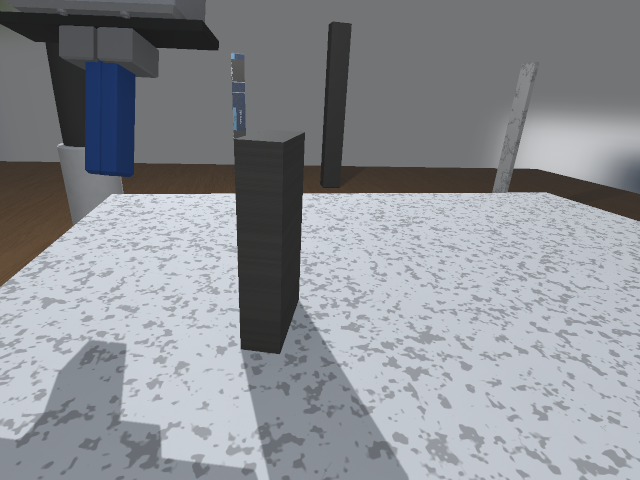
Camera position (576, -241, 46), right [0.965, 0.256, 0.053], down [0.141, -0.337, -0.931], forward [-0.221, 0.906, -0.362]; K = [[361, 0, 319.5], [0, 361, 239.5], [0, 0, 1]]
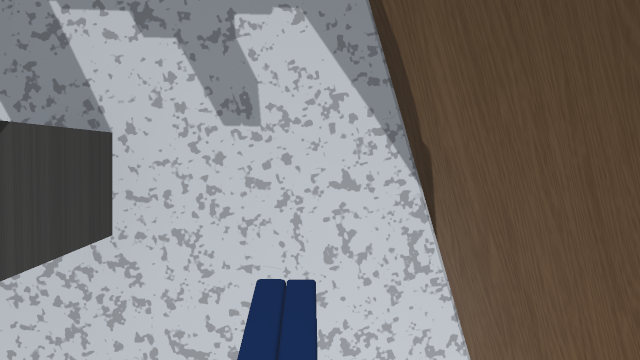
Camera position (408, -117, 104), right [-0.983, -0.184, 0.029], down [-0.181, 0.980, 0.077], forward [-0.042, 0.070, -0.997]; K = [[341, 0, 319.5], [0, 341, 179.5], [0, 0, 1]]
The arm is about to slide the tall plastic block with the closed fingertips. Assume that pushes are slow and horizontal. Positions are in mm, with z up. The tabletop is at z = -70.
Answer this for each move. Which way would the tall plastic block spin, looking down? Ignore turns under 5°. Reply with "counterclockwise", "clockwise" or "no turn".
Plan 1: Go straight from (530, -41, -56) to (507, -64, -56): counterclockwise
